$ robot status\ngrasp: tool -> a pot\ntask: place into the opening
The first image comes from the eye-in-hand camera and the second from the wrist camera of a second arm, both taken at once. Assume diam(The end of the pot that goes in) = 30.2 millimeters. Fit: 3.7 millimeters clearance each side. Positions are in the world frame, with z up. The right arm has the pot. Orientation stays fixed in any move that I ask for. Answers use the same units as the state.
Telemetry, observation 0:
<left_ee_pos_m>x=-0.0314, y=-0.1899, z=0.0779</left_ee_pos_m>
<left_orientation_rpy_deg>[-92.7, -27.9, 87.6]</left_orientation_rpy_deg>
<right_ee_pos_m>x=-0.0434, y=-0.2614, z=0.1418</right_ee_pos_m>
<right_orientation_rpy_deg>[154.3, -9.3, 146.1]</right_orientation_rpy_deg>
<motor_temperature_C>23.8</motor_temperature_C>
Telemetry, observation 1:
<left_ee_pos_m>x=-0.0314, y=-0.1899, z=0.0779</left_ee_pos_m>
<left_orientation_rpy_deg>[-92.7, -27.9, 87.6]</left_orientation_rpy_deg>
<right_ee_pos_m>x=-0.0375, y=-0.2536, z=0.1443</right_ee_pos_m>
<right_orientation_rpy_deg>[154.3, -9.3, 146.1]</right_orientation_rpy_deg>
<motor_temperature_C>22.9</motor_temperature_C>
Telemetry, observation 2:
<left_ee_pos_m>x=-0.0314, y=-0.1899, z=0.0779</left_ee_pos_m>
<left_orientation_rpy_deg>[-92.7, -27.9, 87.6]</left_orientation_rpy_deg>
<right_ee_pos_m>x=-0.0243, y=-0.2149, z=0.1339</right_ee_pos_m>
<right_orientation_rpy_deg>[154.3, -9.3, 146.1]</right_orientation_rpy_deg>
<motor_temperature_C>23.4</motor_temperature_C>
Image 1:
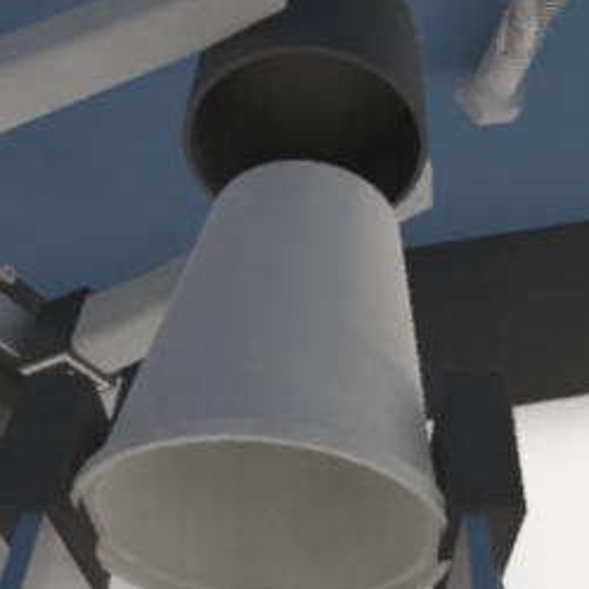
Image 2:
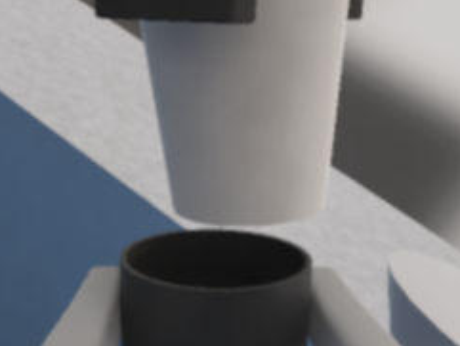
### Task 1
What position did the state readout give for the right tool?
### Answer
x=-0.0243, y=-0.2149, z=0.1339
